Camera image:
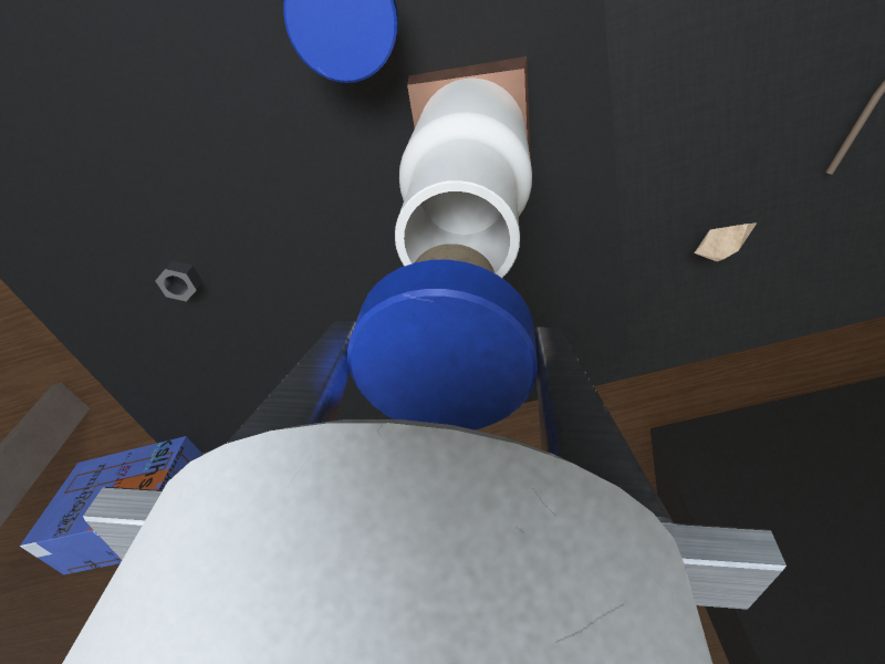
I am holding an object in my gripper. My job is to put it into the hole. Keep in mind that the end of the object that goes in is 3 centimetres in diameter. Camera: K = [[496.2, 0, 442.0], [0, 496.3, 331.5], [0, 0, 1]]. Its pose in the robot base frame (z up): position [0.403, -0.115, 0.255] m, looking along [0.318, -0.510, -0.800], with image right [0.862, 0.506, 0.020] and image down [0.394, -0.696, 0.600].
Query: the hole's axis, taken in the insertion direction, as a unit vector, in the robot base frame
[0.08, 0.07, -0.99]

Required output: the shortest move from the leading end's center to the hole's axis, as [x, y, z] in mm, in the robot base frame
[-2.9, 5.3, 0.1]

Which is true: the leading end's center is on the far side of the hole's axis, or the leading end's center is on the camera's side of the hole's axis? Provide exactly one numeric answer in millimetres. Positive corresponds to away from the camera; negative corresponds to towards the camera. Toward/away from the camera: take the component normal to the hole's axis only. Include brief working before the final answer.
Leading end at (452, 282), hole at (456, 242)
Gap along the axis ≈ 12.3 mm
Pushed straight in, it lands at (455, 260)
Its miss has a component of 18.3 px away from the camera
Scale that way ≈ 3.03 px/mm
Offset = 18.3 / 3.03 = 6.0 mm
So: 6.0

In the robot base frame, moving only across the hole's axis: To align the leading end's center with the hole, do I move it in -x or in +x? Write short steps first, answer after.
Move right ≈ -0.5 mm, along [0.91, 0.41, 0.11]
Move away from the camera ≈ -6.0 mm, along [0.42, -0.91, -0.03]
x: -0.5 × 0.91 + -6.0 × 0.42 = -3.0 mm
So: -x

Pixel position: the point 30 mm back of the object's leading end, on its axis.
(443, 352)

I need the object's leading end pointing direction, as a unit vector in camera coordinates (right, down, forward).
[0.09, -0.61, 0.79]

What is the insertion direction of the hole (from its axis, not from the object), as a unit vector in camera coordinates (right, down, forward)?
[0.09, -0.61, 0.79]

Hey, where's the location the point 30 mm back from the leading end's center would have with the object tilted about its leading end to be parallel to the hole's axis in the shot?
(443, 352)

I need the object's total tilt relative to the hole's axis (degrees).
0°

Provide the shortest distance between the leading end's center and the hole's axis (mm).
6.1 mm
